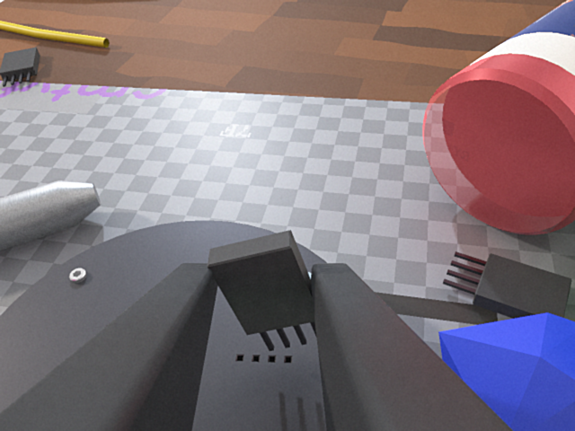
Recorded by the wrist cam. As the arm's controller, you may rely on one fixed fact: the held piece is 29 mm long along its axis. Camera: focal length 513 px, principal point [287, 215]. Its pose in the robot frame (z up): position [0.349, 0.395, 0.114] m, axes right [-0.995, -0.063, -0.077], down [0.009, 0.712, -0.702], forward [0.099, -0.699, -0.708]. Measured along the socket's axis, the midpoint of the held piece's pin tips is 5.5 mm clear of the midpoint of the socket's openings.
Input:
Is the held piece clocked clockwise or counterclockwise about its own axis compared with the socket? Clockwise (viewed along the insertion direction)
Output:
Counterclockwise
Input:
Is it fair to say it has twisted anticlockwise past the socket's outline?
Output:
Yes
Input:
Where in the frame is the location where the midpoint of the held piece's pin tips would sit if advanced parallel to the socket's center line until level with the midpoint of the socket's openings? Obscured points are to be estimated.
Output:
[297, 357]
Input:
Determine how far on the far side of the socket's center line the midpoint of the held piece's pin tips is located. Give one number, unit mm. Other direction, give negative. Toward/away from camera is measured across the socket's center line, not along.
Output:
-1.2
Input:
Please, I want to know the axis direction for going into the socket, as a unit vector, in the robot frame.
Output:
[0.00, 0.00, -1.00]
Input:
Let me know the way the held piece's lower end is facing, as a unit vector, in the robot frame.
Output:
[-0.22, 0.06, -0.97]
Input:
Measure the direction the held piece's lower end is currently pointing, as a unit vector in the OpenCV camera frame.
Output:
[0.29, 0.73, 0.62]
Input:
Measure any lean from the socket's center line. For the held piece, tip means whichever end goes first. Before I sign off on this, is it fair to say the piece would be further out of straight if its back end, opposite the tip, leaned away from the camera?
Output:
Yes
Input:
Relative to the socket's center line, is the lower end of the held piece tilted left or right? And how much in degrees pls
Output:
11.5 deg right
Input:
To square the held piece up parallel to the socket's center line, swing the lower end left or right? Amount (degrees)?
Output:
11.5 deg left
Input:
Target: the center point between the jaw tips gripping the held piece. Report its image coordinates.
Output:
[264, 275]
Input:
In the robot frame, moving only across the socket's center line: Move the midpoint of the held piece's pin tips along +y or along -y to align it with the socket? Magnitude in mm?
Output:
0.4 mm +y
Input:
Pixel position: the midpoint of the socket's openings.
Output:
[263, 358]
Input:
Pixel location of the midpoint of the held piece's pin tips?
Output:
[296, 344]
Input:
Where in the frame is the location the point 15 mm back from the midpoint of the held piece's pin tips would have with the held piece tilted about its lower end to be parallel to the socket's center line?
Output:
[290, 301]
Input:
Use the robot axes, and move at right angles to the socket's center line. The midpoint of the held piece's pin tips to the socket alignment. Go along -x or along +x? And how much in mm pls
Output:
7.3 mm +x
